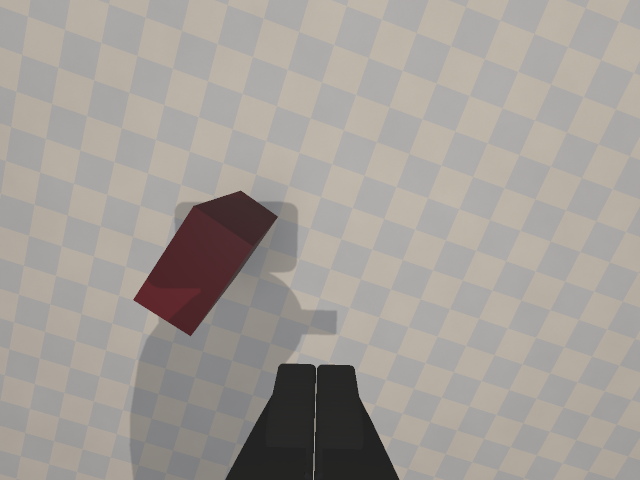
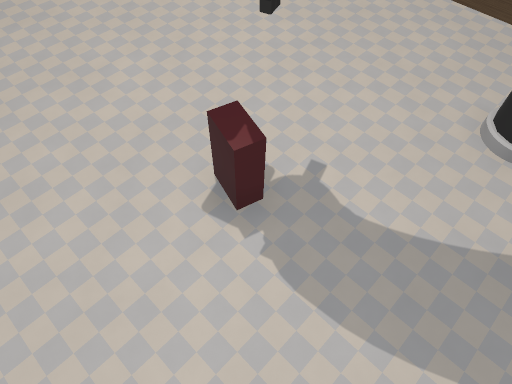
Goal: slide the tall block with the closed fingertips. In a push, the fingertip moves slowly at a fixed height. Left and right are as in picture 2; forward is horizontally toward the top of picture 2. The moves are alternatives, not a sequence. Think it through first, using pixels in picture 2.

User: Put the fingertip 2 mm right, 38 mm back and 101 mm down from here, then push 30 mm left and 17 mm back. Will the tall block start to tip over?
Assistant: Center of mass: (237, 158)
Path: (267, 127) to (237, 139)
The push is 78 mm up, and the edge of the base is 17 mm past the center of mass.
Tipping takes table friction over about 0.2, and most tables have more.
Answer: Yes

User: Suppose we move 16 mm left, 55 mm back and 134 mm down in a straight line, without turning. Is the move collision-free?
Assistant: Path of the gripper's tip: (269, 8) to (249, 161)
Height above the table: 179 mm to 46 mm
After 90 mm, a finger hits the tall block at (247, 114).
Answer: No.
